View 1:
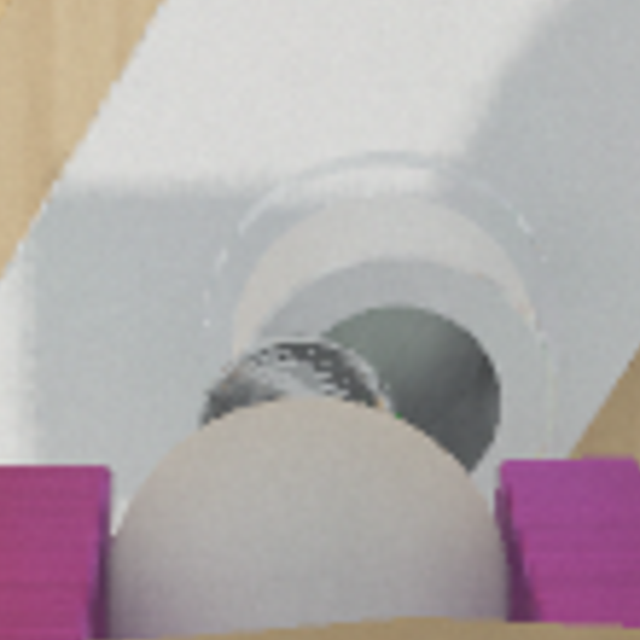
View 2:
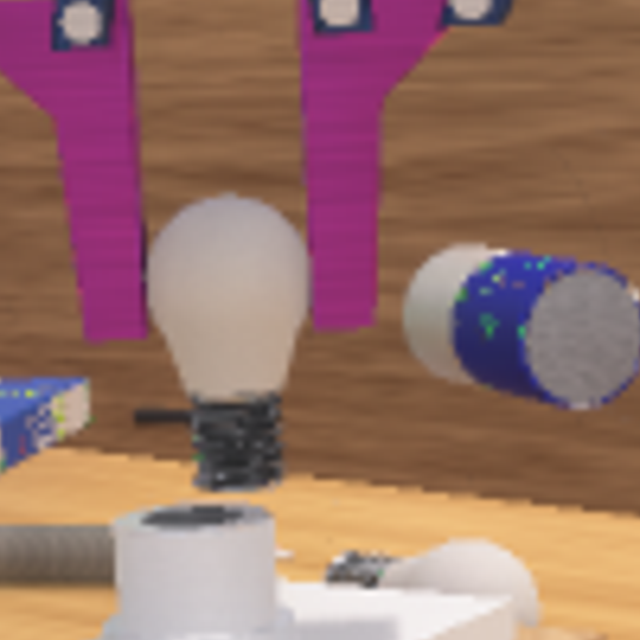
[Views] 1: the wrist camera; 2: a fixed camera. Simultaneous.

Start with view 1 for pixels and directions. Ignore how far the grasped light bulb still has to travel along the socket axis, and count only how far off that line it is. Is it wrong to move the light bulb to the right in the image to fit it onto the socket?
No
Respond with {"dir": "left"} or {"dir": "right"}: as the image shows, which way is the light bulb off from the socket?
{"dir": "left"}
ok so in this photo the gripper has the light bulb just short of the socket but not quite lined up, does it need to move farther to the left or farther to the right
farther to the right
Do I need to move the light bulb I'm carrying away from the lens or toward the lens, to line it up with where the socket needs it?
I need to move it away from the lens.
